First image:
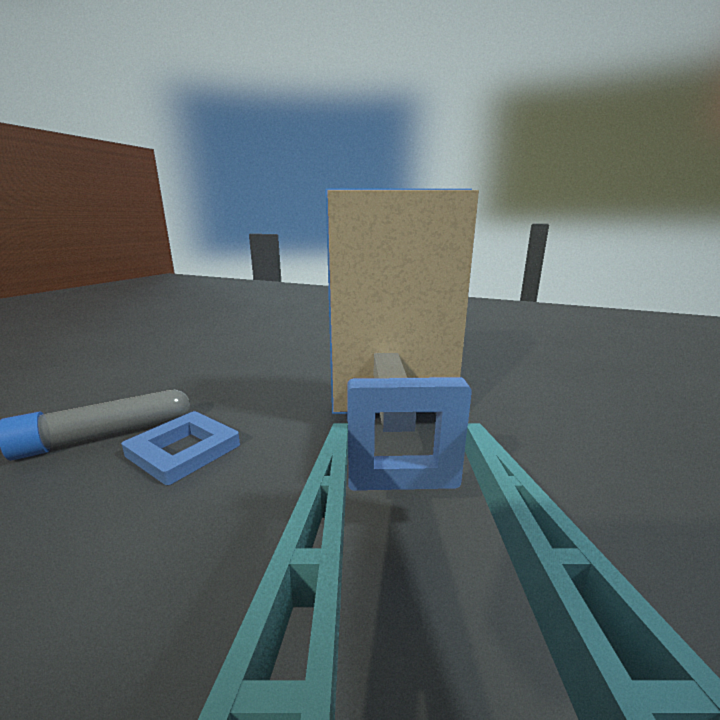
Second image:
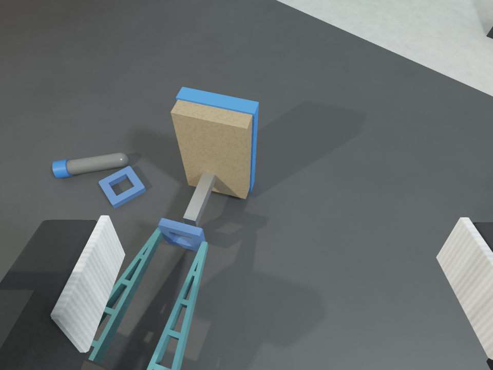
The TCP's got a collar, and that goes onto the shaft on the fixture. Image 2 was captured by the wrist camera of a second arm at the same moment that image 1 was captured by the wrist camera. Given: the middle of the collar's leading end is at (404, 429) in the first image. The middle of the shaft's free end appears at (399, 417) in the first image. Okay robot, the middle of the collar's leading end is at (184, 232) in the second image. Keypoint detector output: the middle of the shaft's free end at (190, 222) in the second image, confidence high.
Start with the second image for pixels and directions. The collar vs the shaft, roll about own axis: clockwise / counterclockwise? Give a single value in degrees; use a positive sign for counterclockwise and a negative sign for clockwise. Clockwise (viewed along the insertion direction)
0
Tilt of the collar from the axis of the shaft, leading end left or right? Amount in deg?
0°
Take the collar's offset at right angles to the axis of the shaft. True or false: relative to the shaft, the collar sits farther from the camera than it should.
False
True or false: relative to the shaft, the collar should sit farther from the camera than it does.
True
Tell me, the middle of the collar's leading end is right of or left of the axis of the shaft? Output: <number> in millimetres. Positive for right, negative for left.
-1
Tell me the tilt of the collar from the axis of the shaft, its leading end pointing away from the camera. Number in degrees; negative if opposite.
0
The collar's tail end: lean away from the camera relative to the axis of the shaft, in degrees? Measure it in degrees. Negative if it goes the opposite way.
0
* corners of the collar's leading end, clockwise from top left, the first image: (347, 378), (465, 376), (454, 474), (348, 476)
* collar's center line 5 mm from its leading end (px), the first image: (406, 438)
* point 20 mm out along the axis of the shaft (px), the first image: (408, 452)
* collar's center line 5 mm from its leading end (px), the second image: (182, 237)
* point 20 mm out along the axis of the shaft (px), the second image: (180, 243)
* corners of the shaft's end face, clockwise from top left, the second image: (182, 217), (195, 221), (196, 227), (184, 223)
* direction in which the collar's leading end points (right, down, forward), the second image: [0.27, -0.80, 0.54]
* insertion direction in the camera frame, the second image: [0.27, -0.80, 0.54]
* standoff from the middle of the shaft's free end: 10 mm
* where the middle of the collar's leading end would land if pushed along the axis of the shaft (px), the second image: (189, 221)
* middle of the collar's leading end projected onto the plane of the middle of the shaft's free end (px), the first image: (399, 412)
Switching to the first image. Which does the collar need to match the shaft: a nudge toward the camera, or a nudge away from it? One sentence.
It needs a nudge away from the camera.
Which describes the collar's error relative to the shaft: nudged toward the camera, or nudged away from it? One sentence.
It's nudged toward the camera.
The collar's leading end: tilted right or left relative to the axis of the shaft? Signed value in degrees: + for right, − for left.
0
